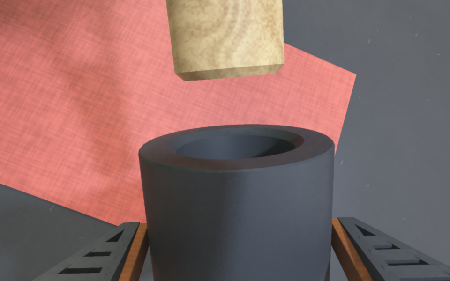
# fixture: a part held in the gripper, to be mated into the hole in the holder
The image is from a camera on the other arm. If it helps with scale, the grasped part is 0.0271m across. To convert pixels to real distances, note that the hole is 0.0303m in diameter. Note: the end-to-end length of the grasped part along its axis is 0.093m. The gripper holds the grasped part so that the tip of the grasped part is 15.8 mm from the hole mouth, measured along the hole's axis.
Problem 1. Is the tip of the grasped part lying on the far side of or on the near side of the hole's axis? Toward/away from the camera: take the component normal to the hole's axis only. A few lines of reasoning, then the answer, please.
Tip at [229, 76], hole at [234, 139]
Gap along the axis ≈ 15.8 mm
Pushed straight in, it lands at [232, 137]
Its miss has a component of 2.2 px to the far side
Scale that way ≈ 0.84 px/mm
Offset = 2.2 / 0.84 = 2.6 mm
=> far side

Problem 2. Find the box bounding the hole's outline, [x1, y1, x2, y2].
[175, 128, 295, 156]

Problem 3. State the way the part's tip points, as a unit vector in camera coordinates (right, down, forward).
[0.09, 0.97, 0.23]

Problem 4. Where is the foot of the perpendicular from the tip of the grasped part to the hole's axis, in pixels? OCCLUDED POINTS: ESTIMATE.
[232, 76]
